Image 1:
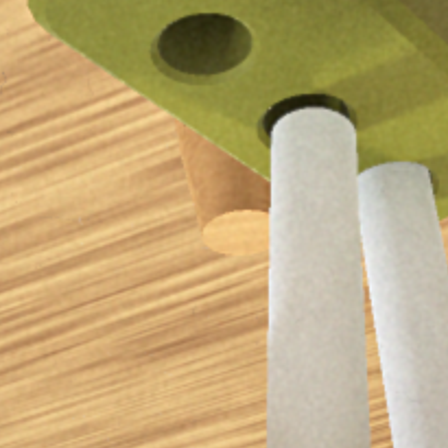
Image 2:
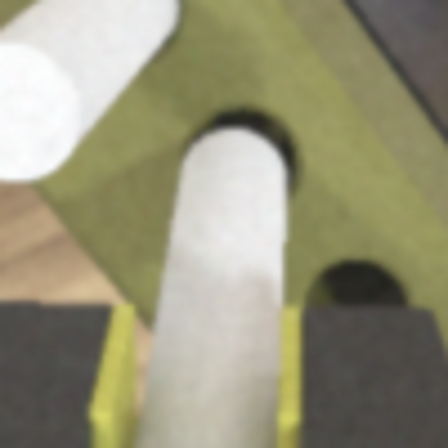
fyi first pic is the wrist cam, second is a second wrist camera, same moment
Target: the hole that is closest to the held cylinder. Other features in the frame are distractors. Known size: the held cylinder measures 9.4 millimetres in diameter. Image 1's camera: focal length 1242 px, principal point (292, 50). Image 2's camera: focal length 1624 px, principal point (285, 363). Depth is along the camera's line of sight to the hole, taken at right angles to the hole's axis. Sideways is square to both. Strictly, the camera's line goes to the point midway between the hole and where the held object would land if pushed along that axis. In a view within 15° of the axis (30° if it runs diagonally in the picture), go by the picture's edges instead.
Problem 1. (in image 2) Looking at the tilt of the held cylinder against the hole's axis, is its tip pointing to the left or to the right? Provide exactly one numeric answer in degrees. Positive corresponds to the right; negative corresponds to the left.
-7
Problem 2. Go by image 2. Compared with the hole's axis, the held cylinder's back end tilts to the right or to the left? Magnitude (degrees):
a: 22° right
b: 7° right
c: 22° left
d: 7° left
b
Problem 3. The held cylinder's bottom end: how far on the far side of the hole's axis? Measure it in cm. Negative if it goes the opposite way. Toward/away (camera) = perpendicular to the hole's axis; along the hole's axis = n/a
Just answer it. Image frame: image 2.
0.10
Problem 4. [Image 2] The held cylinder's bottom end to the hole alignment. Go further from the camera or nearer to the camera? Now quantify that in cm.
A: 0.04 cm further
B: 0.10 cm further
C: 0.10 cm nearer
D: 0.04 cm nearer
C
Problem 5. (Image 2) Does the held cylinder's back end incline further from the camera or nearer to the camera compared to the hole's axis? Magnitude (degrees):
2° further
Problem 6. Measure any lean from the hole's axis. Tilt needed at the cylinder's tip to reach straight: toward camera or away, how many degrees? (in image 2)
Away, 2°
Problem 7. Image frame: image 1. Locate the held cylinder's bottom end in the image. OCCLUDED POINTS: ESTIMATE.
(313, 136)
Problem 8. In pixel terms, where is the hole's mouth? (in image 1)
(306, 125)
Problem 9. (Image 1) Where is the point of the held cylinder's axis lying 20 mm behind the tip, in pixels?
(316, 286)
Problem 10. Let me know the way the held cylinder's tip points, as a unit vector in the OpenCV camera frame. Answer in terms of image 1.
[0.00, -0.69, 0.72]
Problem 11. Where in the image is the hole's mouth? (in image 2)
(242, 163)
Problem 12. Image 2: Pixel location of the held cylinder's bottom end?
(233, 178)
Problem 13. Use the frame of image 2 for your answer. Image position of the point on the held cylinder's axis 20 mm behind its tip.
(224, 272)
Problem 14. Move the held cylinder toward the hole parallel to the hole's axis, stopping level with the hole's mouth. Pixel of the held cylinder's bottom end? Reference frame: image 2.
(236, 171)
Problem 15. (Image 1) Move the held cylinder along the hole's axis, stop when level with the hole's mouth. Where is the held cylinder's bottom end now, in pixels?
(311, 120)
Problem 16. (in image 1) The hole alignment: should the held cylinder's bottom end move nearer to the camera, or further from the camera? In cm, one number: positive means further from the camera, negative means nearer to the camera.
0.08
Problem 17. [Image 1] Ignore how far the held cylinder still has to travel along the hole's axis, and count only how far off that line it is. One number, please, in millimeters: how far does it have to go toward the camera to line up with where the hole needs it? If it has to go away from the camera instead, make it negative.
-0.8 mm
